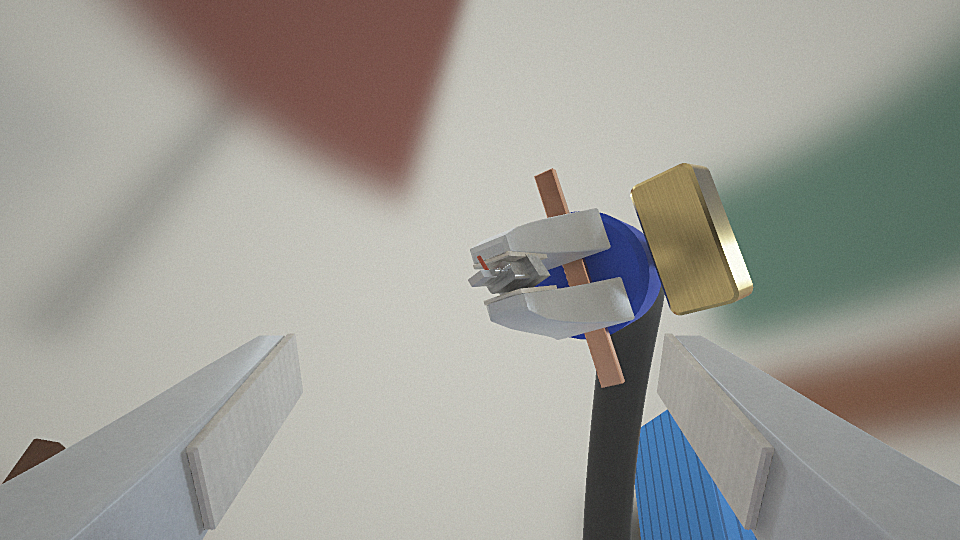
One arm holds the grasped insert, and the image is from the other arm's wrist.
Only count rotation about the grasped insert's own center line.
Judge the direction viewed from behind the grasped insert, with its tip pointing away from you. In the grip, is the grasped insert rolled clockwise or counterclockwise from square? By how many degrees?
clockwise, 16.0 degrees
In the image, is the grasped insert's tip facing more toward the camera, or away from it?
toward
